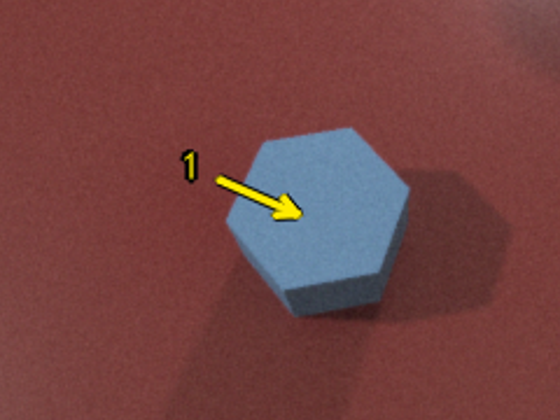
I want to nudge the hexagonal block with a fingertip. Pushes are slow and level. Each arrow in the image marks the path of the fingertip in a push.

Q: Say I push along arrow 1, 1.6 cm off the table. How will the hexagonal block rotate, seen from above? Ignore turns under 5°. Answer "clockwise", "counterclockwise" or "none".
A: none
